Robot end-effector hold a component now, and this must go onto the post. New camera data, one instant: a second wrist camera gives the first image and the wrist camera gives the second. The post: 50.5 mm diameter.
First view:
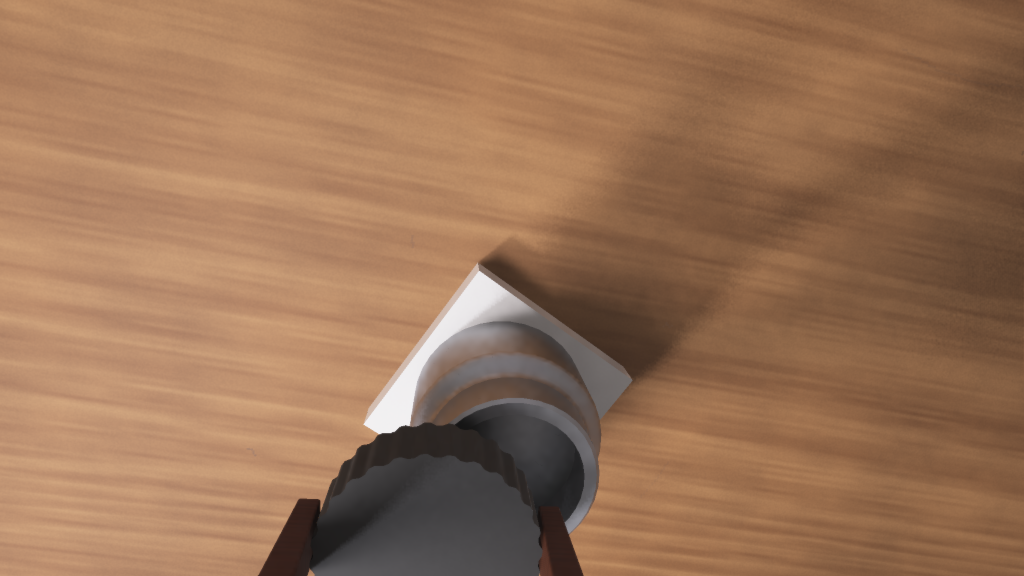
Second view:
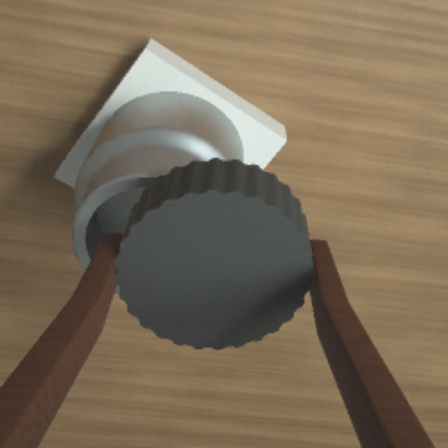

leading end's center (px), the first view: [430, 518]
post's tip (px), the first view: [511, 482]
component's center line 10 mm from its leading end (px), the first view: [429, 541]
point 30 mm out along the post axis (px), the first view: [522, 551]
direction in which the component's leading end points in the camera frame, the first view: [-0.09, -0.24, 0.97]
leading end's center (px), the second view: [218, 236]
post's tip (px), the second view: [150, 241]
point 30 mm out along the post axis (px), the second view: [132, 313]
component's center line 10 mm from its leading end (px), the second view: [216, 258]
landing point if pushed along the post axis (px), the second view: [219, 223]
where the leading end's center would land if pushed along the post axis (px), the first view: [431, 504]
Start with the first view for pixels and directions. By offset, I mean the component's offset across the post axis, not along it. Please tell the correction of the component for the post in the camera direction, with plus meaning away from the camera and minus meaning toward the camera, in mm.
-5.4 mm
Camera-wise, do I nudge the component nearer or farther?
nearer
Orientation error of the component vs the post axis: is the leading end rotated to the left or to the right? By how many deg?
0°
